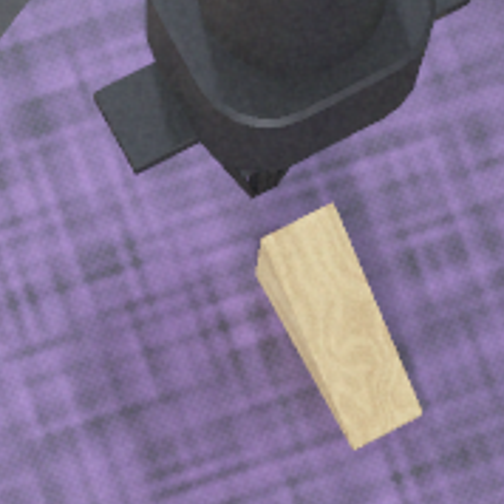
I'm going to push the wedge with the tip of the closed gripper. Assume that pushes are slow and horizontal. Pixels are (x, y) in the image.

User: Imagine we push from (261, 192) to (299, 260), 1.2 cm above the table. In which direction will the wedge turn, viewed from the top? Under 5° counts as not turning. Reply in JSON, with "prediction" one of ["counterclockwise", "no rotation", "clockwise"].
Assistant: {"prediction": "no rotation"}
